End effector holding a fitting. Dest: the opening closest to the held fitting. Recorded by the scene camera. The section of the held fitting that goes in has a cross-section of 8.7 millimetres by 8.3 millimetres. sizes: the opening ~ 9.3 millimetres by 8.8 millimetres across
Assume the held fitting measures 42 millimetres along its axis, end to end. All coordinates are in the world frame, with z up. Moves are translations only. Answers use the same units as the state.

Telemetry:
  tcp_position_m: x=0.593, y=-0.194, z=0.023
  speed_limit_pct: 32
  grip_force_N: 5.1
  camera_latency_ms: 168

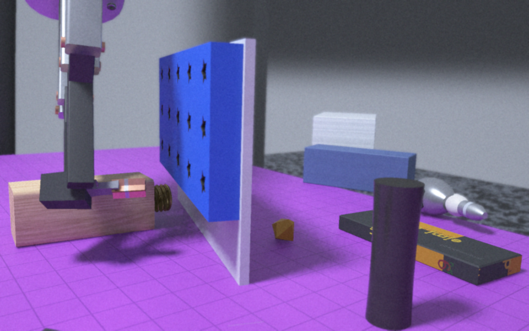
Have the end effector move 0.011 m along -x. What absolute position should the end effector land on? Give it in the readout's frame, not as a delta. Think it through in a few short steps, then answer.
Now at x=0.593, y=-0.194, z=0.023
Move by x=-0.011, y=0.000, z=0.000
x: 0.593 - 0.011 = 0.582
y: -0.194 + 0.000 = -0.194
z: 0.023 + 0.000 = 0.023
=> x=0.582, y=-0.194, z=0.023
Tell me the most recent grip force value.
5.1 N
